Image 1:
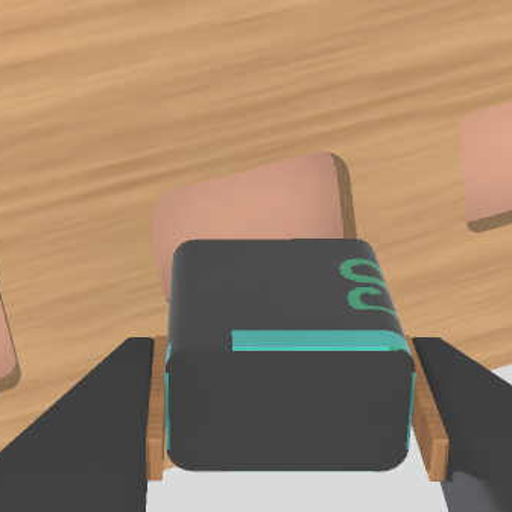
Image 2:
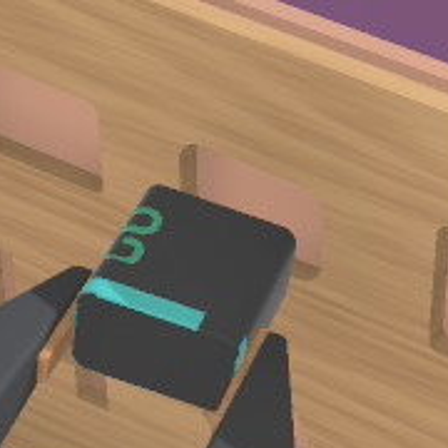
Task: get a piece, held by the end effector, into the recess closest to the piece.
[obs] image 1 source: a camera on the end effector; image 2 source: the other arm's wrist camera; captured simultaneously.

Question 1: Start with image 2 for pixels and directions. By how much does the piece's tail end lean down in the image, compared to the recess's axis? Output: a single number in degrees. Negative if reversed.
13

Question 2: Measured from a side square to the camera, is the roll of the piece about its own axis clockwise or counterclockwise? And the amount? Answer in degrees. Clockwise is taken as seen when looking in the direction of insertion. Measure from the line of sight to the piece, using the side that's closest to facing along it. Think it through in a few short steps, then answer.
Across its leading end, its midline runs from x=143, y=216 to x=292, y=268
Square to the camera, that would run from x=148, y=199 to x=285, y=284
So it's rolled about 16° counterclockwise
Final answer: 16° counterclockwise

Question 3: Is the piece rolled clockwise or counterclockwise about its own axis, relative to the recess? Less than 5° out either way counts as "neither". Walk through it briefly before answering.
Across its leading end, its midline runs from x=143, y=216 to x=292, y=268
Matched to the recess, that would run from x=142, y=227 to x=293, y=257
So it's rolled about 9° clockwise
Final answer: clockwise

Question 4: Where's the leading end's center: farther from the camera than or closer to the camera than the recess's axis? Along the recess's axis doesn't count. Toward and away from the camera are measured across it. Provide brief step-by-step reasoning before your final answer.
Image 2: leading end at x=217, y=242, recess at x=250, y=213
Image 1: leading end at x=272, y=292, recess at x=256, y=233
Let g be the gap along the axis, d the offset away from image 2's camera, and s the offset downward in image 2
s ≈ 0.5 mm
In image 2 it looks 7.4 mm out along the axis: 0.73 g + 0.69 d = 7.4
In image 1 it looks 4.7 mm across the axis (down is positive): -0.98 d + 0.18 s = 4.7
Solving: g = 14.6 mm, d = -4.7 mm
Final answer: closer

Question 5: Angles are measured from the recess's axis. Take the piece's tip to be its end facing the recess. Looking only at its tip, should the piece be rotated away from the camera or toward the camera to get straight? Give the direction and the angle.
Toward the camera, 12°

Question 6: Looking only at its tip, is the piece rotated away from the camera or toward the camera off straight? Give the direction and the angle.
Away from the camera, 12°

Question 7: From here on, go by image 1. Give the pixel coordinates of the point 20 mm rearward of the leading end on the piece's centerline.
x=281, y=359

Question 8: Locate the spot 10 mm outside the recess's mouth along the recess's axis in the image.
x=281, y=254

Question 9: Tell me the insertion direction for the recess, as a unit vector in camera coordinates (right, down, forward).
[-0.26, -0.37, 0.89]

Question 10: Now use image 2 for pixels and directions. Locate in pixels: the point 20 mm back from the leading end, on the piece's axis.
x=180, y=308

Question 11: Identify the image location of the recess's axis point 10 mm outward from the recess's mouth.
x=217, y=238

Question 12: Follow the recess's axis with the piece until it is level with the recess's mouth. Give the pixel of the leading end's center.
x=266, y=204

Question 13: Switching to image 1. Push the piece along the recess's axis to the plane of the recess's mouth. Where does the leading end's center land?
x=237, y=260

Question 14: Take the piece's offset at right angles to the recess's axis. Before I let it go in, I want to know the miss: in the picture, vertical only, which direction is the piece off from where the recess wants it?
Down

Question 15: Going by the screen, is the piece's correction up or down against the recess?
The correction is up on the screen.
